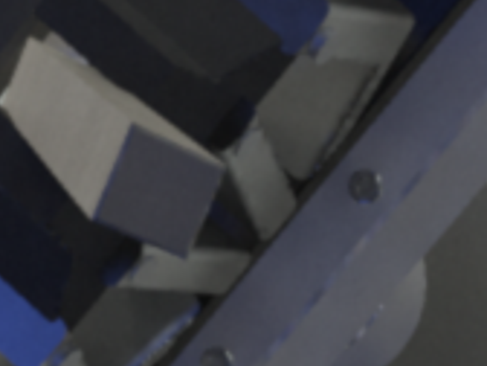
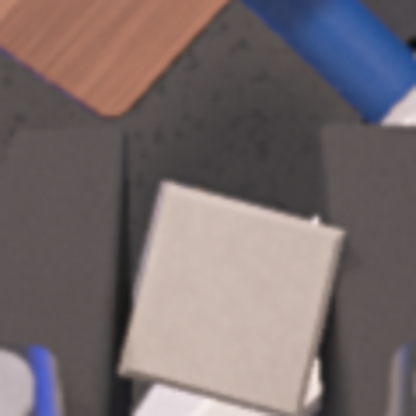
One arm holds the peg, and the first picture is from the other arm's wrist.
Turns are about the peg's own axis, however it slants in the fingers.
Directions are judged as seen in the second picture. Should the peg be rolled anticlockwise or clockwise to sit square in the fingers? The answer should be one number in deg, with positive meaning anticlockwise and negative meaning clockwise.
+15
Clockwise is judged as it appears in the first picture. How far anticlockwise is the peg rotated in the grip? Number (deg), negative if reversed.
+15
